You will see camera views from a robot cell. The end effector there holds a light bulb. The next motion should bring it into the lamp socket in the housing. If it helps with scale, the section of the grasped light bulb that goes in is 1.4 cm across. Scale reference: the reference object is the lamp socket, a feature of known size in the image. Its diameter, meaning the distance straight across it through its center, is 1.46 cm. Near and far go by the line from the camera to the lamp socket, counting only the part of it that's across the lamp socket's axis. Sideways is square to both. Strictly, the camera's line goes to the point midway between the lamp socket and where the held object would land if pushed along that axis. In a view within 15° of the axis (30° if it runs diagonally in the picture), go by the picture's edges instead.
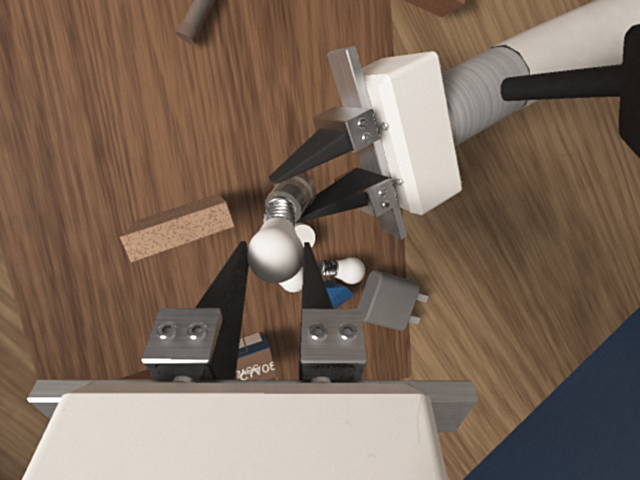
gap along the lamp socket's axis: 24.7 mm
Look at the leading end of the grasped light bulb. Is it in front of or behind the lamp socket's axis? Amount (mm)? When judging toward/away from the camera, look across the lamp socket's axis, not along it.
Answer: 18.3 mm in front
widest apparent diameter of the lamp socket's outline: 27 px
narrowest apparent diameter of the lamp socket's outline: 21 px
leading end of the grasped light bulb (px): (280, 209)
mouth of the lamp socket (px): (283, 208)
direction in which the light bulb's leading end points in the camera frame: [-0.01, -0.69, 0.72]
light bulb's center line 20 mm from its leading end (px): (277, 239)
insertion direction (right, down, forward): [0.28, -0.57, 0.77]
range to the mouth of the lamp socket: 21.0 cm
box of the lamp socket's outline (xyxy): [270, 196, 295, 219]
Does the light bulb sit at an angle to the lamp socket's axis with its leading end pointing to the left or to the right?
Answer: left
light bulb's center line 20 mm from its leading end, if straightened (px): (263, 233)
